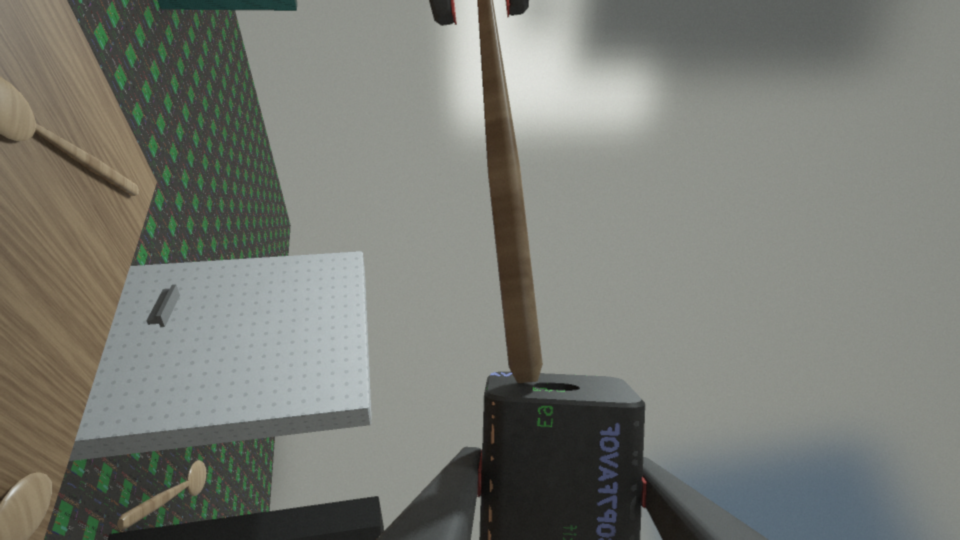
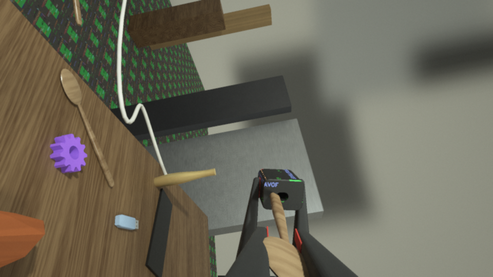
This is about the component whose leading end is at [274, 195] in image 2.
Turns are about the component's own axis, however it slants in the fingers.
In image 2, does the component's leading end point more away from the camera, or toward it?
Away
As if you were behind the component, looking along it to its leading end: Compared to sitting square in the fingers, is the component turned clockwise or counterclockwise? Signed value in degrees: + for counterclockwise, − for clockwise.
-26
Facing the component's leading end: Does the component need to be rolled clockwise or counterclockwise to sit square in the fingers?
Clockwise
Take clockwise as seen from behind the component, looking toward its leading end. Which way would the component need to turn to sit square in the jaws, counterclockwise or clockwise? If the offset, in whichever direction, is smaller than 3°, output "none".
Counterclockwise
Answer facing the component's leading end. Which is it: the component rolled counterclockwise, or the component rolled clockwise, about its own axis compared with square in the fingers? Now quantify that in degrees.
Counterclockwise, 26°
